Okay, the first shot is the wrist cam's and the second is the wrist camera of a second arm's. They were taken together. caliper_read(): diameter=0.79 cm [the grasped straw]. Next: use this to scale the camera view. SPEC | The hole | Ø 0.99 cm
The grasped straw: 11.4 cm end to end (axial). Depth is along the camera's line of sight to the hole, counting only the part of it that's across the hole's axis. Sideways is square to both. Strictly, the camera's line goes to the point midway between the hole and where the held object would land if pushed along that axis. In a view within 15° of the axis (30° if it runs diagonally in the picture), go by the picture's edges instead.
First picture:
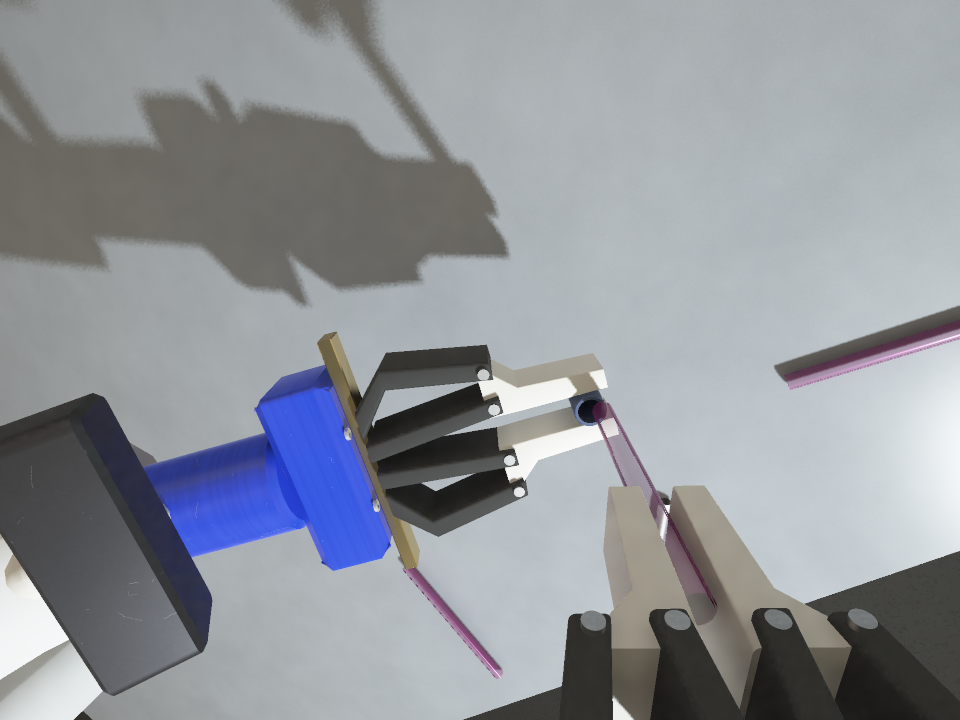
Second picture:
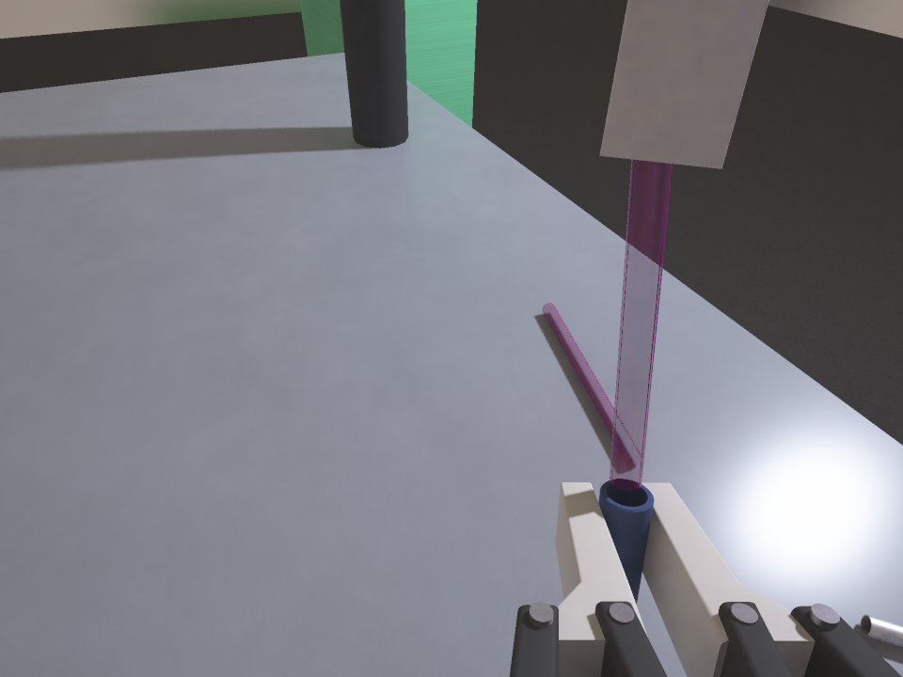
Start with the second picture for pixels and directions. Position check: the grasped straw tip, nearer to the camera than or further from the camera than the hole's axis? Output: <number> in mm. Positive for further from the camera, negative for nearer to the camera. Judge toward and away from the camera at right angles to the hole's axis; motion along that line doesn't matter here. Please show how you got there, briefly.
The second picture: tip at [625, 481], hole at [626, 493]
The first picture: tip at [602, 410], hole at [590, 411]
Let g be the gap along the axis, d the offset away from the second picture's camera, and s the offset to the right in the second picture
s ≈ -0.7 mm
In the second picture it looks 2.9 mm out along the axis: 0.81 g + 0.59 d = 2.9
In the first picture it looks 4.3 mm across the axis (right is positive): 0.87 d - 0.49 s = 4.3
Solving: g = 0.3 mm, d = 4.5 mm
Final answer: 4.5
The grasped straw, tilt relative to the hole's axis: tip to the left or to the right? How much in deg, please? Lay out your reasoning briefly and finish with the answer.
Tip at [625, 481]
50 mm back along its center line: [640, 295]
If it were straight, that would be at [651, 294]
The difference has a component of 10.7 px to the left
At about 4.8 px/mm, that's 10.7 / 4.8 = 2.2 mm
Its rear end leans asin(2.2 / 50) = 3° that way, so its tip points to the right
Final answer: 3 degrees right
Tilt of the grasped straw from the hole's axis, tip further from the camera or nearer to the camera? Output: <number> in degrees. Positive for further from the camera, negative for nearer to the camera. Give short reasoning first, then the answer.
Tip at [625, 481]
50 mm back along its center line: [640, 295]
If it were straight, that would be at [651, 294]
The difference has a component of 1.9 px nearer to the camera
At about 1.31 px/mm, that's 1.9 / 1.31 = 1.5 mm
Its rear end leans asin(1.5 / 50) = 2° that way, so its tip points further from the camera
Final answer: 2
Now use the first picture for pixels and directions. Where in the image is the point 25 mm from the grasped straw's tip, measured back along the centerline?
[614, 436]
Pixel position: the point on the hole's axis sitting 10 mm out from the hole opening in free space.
[595, 422]
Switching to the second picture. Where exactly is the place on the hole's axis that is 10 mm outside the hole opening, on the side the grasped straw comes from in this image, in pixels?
[631, 459]
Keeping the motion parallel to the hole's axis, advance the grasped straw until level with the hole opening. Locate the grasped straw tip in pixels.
[625, 482]
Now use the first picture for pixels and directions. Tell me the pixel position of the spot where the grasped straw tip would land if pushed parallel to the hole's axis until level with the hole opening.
[602, 410]
